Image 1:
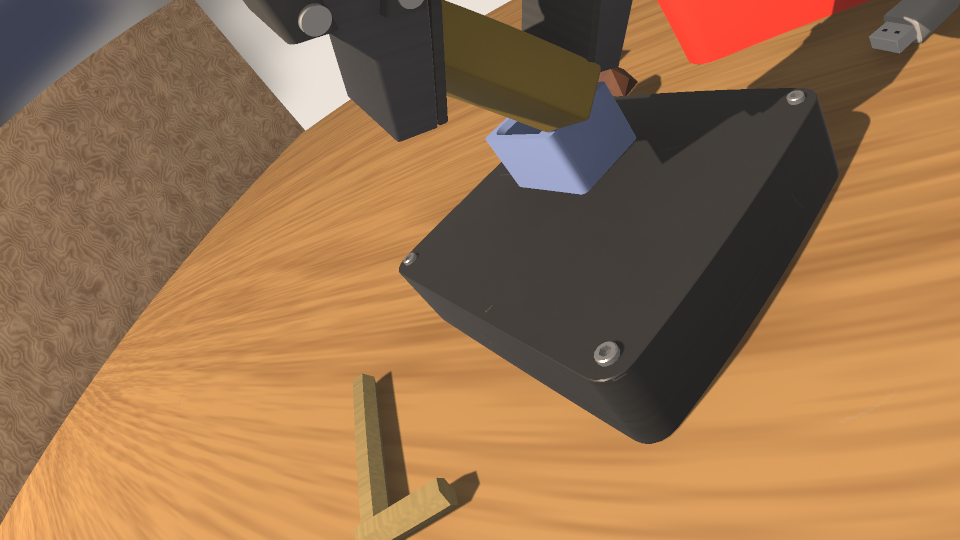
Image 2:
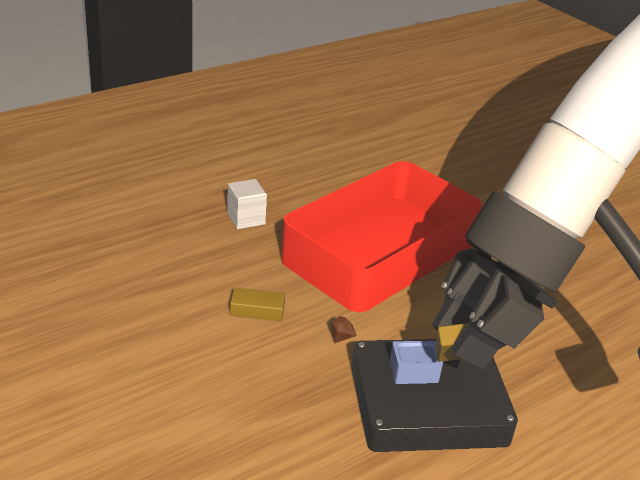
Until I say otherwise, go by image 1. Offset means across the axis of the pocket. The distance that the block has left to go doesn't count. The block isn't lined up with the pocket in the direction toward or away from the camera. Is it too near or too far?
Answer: Too near

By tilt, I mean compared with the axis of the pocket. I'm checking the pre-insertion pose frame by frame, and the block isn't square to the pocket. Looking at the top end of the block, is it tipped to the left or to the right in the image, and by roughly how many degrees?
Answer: To the left, about 32°

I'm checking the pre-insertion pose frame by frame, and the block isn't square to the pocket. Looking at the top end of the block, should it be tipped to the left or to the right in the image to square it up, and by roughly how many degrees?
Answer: To the right, about 32°

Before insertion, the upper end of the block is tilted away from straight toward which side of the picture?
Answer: Left

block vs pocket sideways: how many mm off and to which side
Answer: 8.0 mm, right

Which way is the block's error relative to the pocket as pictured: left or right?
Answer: Right

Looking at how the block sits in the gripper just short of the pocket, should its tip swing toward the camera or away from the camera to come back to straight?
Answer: Its tip should swing 8° toward the camera.
